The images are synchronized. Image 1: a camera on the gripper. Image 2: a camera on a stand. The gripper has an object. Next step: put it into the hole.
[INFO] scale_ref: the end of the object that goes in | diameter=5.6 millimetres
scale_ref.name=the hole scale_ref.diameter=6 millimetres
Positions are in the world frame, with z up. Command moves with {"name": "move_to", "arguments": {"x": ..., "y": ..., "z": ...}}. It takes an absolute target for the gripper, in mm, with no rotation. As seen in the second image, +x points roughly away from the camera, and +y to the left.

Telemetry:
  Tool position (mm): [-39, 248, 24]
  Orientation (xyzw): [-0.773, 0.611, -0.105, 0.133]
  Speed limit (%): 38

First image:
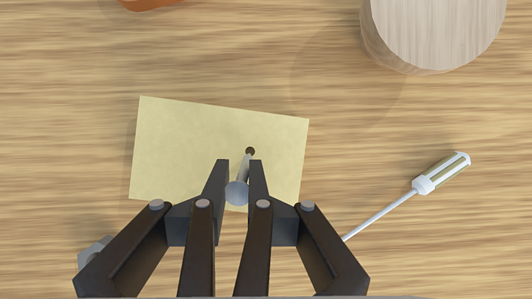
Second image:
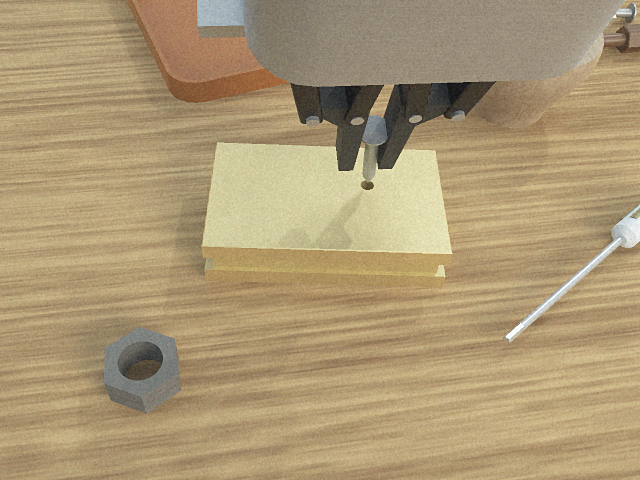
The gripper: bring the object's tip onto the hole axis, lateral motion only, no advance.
{"name": "move_to", "arguments": {"x": -38, "y": 248, "z": 24}}
